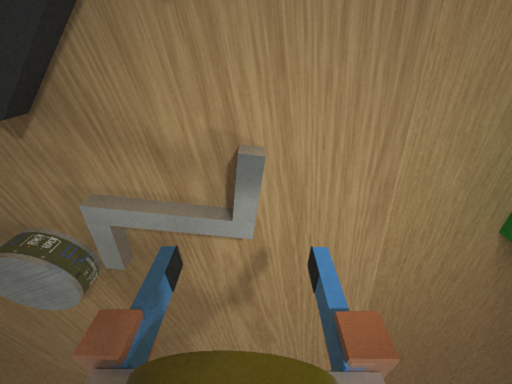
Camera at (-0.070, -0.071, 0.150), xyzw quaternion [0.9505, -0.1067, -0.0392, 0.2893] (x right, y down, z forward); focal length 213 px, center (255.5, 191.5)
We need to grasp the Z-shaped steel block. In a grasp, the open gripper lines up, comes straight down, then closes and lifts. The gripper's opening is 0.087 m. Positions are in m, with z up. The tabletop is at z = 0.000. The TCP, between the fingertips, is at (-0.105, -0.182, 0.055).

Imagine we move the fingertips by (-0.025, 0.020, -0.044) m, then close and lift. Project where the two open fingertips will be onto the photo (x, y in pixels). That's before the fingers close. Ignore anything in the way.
(158, 200) and (264, 200)

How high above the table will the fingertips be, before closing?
0.011 m

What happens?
A finger hits the Z-shaped steel block on the way in.

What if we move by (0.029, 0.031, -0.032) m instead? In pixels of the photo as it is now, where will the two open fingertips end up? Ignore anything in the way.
(213, 184) and (337, 184)

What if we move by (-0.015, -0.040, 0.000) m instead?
(184, 291) and (294, 291)

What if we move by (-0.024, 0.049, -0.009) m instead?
(113, 196) and (257, 196)

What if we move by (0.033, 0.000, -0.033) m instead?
(232, 216) and (343, 216)

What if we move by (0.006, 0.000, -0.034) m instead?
(200, 220) and (308, 220)
